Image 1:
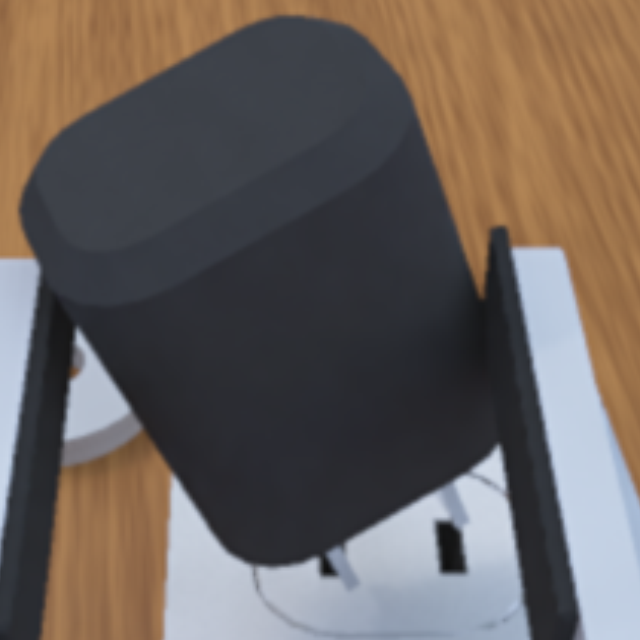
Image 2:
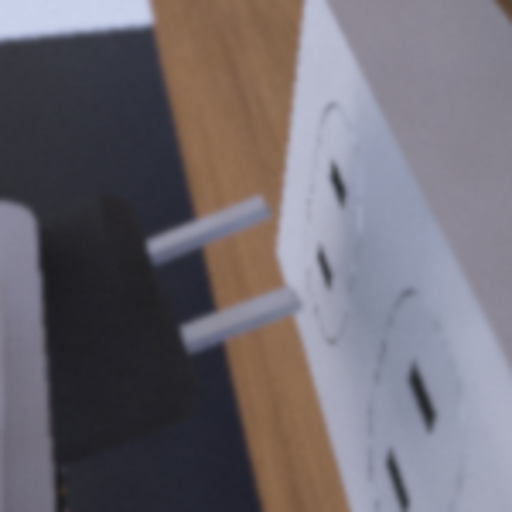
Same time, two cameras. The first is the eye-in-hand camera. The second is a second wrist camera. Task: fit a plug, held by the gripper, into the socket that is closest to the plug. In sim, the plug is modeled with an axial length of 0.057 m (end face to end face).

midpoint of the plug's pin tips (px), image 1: [396, 537]
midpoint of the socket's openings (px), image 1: [391, 547]
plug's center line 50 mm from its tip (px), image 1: [227, 192]
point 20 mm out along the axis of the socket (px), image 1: [398, 414]
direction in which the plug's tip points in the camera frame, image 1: [0.32, 0.61, 0.73]
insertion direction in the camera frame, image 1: [0.01, 0.73, 0.69]
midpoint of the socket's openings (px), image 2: [330, 227]
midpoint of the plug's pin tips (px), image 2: [282, 252]
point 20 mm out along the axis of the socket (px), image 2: [173, 239]
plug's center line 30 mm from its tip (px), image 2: [62, 338]
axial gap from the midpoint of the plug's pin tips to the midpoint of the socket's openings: 6.8 mm
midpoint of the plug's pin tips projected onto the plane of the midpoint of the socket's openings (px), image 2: [338, 248]
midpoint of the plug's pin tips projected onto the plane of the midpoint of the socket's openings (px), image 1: [394, 580]
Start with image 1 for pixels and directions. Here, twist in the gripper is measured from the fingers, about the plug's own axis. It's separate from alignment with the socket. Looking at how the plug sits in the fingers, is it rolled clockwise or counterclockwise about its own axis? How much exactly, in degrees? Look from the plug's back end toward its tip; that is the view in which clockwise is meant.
counterclockwise, 22°
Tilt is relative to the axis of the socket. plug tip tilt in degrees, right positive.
17
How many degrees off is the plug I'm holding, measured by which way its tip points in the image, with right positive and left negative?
17°
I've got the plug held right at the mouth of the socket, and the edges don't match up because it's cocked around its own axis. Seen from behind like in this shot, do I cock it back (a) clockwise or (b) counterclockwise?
a
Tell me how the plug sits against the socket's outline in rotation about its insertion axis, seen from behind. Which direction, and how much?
Counterclockwise, 21 degrees
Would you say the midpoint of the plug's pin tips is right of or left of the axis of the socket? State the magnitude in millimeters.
right, 0.5 mm
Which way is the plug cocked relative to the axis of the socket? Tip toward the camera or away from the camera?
away
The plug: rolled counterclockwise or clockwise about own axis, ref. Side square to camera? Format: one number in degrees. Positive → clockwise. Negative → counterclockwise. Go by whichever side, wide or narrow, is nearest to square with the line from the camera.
-4
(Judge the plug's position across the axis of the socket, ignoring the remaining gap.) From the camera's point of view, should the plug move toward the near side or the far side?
Toward the far side.
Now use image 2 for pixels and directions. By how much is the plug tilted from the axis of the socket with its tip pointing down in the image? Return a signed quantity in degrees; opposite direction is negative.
-18
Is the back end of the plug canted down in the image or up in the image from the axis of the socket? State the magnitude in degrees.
down, 18°
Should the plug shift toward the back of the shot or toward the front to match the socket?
Toward the back
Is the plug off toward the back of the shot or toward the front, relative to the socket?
Toward the front
